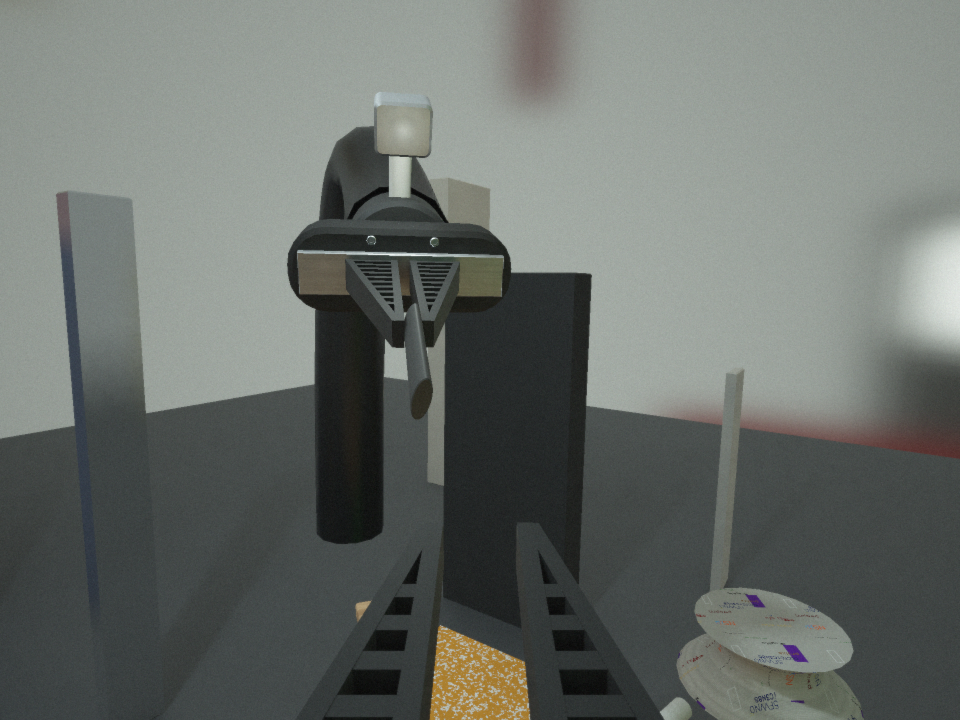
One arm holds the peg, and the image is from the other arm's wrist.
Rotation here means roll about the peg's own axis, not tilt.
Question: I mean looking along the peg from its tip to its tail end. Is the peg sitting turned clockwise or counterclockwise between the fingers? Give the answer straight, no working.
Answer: Clockwise

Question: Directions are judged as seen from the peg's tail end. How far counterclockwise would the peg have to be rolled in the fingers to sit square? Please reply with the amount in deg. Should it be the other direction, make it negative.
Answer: -11.4
